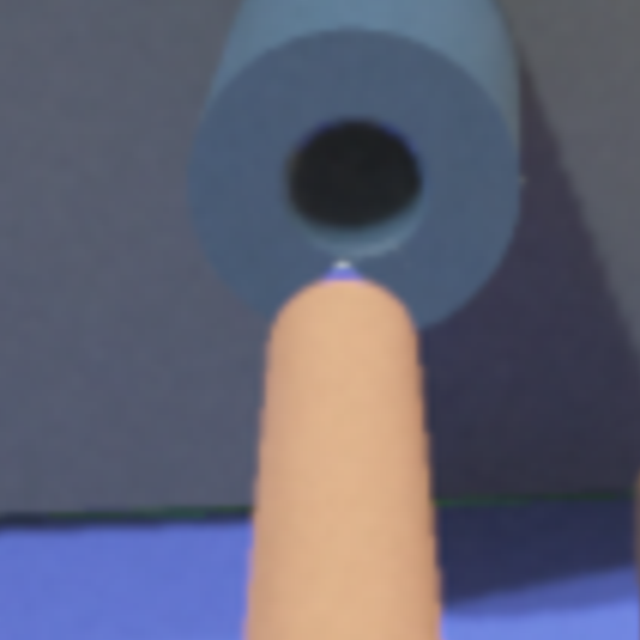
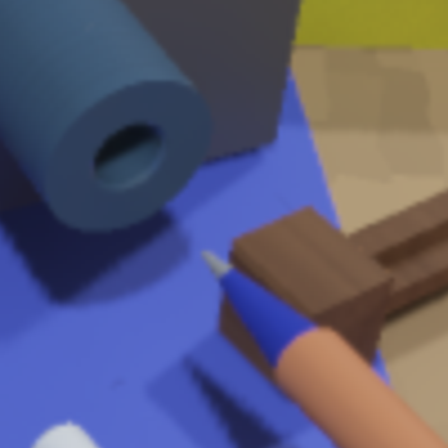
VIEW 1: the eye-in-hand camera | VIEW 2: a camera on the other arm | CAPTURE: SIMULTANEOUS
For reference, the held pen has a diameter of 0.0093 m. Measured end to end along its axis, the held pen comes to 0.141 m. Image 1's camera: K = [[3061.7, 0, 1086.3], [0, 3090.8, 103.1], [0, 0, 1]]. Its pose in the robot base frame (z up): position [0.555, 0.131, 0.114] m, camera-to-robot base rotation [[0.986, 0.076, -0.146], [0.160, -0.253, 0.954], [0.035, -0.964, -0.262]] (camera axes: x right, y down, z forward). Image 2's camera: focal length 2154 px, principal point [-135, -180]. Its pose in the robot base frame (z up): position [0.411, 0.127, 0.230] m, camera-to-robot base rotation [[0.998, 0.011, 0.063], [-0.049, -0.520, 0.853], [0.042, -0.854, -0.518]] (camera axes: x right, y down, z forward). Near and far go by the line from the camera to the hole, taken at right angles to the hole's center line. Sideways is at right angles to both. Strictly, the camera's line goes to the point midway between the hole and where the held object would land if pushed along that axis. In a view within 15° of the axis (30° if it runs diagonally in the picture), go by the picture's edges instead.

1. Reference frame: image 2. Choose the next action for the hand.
Swing the held pen's back end 5 deg left and 2 deg to the far side, pivoting on its leading end. Then push it straight in.
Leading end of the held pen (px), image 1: [343, 268]
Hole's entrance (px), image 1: [355, 187]
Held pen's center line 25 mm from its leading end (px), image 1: [343, 362]
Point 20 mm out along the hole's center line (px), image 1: [342, 268]
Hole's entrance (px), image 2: [129, 156]
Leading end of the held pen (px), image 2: [203, 253]
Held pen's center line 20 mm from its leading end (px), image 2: [296, 349]
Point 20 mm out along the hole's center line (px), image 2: [205, 253]
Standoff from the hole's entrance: 20 mm
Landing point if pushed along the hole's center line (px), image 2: [129, 157]
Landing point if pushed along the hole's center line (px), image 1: [355, 188]

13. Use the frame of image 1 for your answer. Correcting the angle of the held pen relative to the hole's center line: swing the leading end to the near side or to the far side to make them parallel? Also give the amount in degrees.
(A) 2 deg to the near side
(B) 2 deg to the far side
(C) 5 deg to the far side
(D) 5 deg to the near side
D

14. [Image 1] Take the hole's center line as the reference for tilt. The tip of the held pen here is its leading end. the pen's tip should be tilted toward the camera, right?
yes
